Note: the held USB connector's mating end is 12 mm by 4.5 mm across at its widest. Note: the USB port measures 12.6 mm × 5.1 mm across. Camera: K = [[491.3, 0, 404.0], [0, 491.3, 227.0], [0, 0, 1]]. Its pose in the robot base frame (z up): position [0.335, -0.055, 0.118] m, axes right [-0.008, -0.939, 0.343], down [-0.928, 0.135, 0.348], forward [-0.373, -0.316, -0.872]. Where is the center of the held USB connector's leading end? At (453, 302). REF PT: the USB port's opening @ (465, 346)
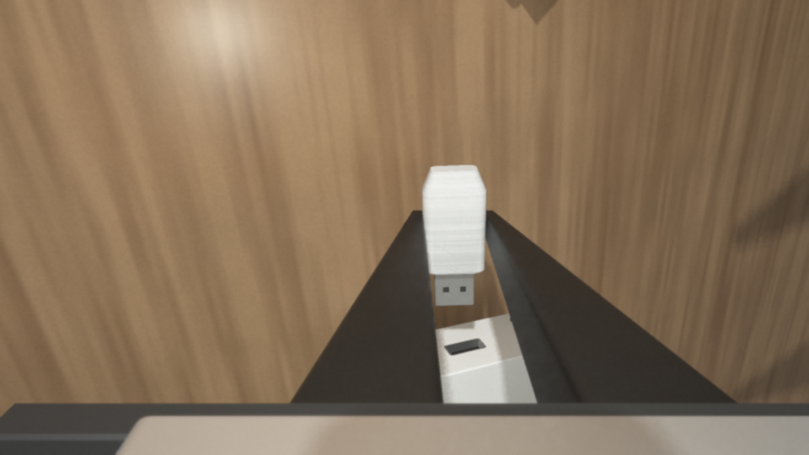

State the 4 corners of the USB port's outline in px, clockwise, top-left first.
(444, 346), (478, 338), (485, 347), (451, 355)
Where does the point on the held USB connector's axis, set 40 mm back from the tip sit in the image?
(453, 179)
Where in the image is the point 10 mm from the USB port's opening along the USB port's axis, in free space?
(466, 321)
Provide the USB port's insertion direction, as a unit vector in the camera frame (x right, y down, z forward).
[0.01, 0.93, 0.37]
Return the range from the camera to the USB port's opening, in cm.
17.1 cm
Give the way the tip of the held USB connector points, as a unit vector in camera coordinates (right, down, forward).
[0.04, 0.94, 0.35]
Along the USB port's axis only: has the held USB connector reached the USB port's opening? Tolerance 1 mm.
no
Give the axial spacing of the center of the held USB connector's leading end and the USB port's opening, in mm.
18.7 mm
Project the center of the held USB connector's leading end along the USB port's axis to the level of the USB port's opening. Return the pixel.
(452, 351)
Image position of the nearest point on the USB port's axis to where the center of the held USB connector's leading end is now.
(467, 298)
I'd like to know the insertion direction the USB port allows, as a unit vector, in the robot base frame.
[-1.00, 0.00, 0.00]
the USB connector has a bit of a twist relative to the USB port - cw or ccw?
cw
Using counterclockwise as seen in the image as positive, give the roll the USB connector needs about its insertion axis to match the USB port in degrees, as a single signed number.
20
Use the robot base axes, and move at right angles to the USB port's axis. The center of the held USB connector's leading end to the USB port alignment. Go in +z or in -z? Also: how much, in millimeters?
-z, 0.8 mm
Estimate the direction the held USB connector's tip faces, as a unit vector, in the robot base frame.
[-1.00, -0.02, 0.03]
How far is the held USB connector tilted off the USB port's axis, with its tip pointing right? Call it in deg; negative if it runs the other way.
2
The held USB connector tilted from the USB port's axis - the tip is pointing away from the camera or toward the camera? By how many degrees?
toward, 1 degree
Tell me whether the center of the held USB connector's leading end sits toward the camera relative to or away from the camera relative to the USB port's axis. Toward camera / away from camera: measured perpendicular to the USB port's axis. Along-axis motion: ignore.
toward
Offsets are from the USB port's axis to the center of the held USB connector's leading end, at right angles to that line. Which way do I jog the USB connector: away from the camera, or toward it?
away
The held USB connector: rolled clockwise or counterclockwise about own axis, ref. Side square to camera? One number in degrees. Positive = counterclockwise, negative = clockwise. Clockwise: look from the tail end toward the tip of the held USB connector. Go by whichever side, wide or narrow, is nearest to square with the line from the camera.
5
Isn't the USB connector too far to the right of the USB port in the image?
No
